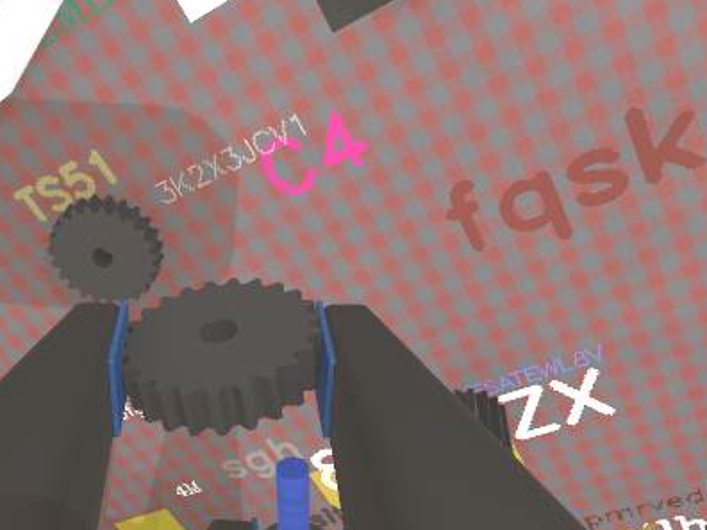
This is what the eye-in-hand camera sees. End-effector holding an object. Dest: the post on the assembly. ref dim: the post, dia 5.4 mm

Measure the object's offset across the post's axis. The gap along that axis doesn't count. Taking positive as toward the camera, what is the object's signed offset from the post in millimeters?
-3.2 mm

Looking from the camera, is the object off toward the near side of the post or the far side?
Far side

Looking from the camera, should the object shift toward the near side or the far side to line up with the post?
Near side

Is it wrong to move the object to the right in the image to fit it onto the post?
No

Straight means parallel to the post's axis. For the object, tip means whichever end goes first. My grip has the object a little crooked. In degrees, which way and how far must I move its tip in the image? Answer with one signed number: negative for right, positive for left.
6°

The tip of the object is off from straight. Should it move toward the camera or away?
toward

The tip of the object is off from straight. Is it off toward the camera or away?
away

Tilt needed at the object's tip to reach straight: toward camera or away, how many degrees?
Toward, 2°
